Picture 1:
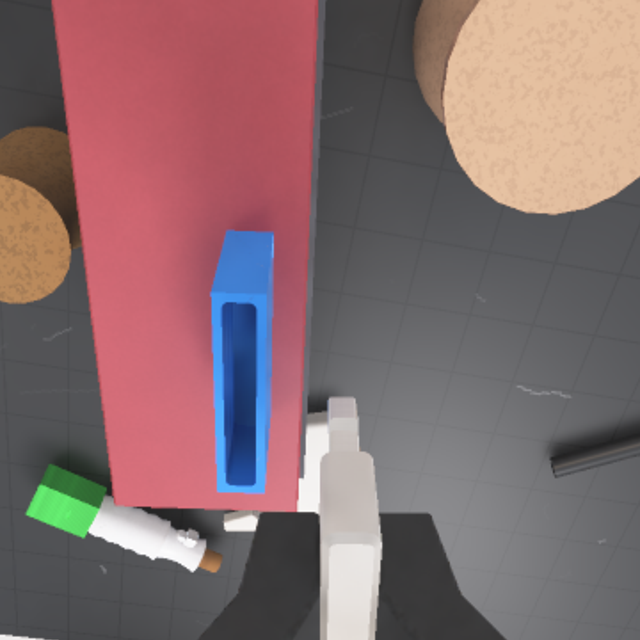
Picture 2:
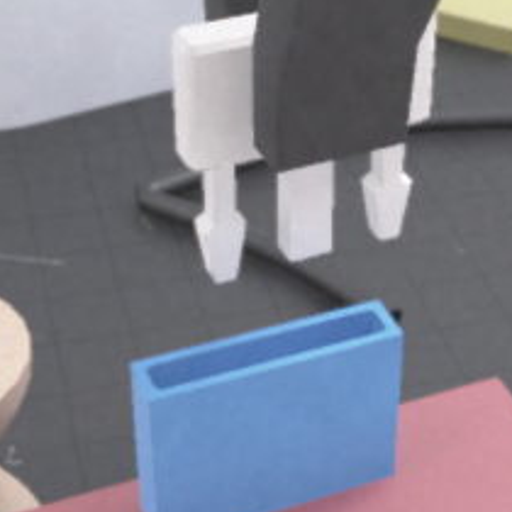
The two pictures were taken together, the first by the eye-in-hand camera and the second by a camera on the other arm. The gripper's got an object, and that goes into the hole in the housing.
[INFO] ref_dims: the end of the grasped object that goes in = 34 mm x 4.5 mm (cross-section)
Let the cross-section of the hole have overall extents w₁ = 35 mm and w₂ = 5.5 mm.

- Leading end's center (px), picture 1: (339, 473)
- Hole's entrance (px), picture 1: (240, 401)
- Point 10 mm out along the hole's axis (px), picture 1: (235, 433)
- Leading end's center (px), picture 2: (304, 250)
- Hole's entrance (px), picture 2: (269, 348)
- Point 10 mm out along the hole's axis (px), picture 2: (268, 291)
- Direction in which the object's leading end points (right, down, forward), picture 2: [-0.03, 0.83, 0.55]
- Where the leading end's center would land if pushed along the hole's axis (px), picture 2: (304, 261)
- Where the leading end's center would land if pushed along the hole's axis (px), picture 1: (339, 467)

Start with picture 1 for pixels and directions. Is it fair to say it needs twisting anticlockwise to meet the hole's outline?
No

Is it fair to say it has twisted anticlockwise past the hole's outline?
Yes

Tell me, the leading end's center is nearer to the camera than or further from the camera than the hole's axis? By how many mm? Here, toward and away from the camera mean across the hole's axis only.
13 mm further
